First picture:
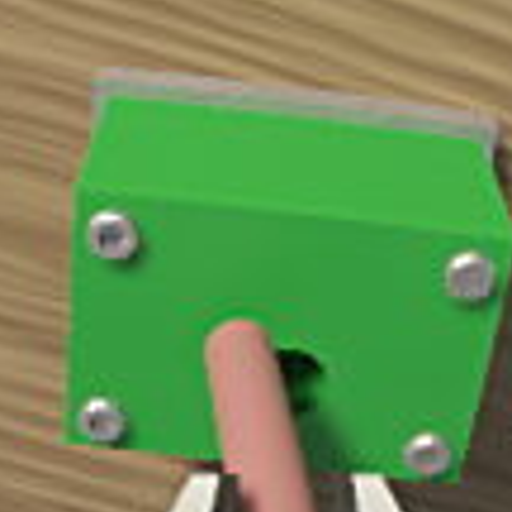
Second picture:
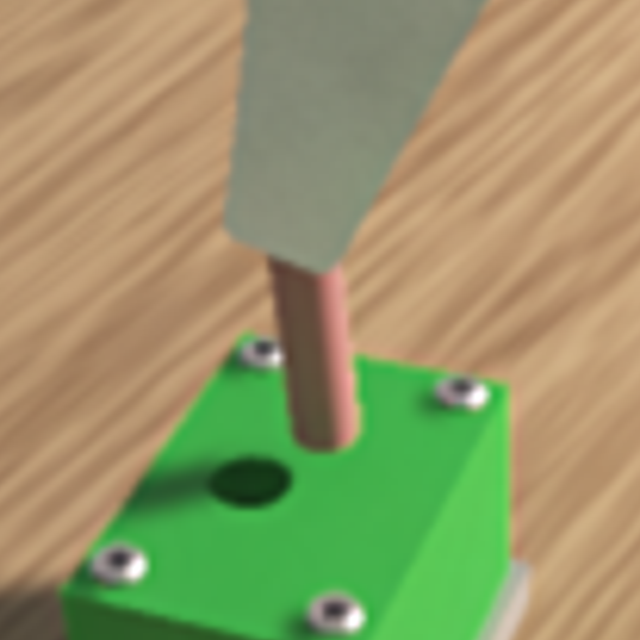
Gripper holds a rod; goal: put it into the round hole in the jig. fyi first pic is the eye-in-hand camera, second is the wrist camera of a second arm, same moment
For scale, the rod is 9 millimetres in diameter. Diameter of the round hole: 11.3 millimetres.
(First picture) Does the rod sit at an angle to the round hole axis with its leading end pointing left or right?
left
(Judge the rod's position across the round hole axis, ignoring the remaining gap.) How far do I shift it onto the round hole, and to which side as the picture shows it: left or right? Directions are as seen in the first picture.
6.6 mm to the right
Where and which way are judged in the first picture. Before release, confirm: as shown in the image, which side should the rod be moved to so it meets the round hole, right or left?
Right
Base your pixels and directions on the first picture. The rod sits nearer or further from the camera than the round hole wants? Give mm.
Nearer, 8.3 mm.
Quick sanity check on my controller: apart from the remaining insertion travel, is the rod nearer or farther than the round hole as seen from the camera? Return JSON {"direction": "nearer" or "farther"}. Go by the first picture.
{"direction": "nearer"}
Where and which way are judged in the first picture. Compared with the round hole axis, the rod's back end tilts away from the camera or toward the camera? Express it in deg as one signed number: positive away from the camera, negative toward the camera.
-1
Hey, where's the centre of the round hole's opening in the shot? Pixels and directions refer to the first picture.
[287, 383]
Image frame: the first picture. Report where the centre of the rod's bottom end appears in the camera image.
[239, 350]
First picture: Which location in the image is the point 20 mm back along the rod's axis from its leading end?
[258, 439]
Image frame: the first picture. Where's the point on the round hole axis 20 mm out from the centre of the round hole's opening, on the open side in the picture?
[287, 472]
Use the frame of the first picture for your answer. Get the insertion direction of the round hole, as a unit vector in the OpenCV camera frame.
[0.00, -0.57, 0.82]
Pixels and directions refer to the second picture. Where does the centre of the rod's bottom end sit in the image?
[323, 428]
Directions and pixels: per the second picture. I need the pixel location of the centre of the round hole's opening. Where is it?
[250, 482]
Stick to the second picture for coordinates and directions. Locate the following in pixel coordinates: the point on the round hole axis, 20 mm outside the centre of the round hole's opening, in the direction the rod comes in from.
[239, 359]
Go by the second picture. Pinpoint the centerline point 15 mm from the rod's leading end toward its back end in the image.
[314, 347]
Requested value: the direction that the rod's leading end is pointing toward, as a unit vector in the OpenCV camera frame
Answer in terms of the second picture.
[0.07, 0.68, 0.73]
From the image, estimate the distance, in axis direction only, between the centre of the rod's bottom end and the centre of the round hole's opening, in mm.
5.2
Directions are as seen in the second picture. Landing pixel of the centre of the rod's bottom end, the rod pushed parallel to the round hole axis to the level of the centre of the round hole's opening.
[325, 459]
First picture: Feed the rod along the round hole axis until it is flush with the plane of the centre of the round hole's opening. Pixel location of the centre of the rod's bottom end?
[240, 330]
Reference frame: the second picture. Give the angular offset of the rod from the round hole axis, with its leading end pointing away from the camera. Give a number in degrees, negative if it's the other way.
8
